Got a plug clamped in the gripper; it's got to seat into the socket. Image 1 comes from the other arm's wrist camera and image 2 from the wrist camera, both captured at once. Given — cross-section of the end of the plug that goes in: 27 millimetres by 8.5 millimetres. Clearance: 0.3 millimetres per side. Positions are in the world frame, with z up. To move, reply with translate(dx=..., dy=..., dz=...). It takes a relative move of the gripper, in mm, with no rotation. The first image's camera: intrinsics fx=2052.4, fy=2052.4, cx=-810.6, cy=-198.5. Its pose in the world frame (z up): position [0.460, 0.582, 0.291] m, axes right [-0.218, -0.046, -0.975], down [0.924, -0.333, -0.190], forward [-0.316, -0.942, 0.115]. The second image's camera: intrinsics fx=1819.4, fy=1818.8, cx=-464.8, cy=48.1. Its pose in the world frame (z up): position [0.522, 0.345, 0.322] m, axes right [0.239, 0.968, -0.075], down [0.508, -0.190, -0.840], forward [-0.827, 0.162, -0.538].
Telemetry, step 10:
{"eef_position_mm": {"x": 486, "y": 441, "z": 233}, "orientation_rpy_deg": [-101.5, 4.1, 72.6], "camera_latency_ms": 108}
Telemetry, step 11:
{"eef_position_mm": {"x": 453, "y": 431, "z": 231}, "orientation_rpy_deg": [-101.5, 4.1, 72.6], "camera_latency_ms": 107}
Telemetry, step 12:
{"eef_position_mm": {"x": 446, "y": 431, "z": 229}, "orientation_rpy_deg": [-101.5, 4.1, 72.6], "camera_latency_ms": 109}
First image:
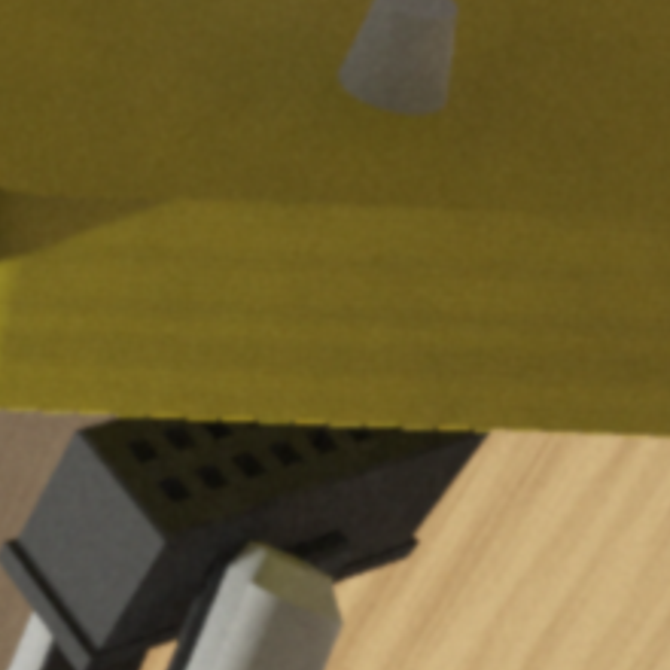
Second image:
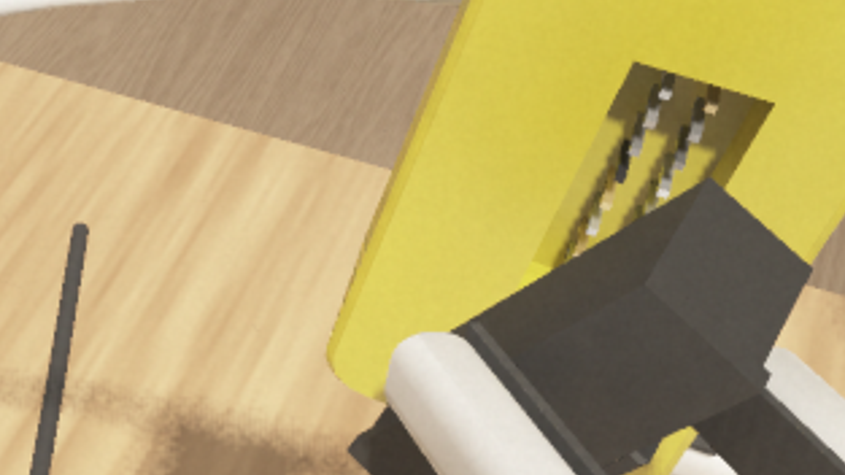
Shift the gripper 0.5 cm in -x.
translate(dx=-5, dy=0, dz=0)
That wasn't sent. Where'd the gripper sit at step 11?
{"x": 453, "y": 431, "z": 231}
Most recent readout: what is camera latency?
109 ms
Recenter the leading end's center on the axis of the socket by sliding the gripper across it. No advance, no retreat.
translate(dx=0, dy=0, dz=0)
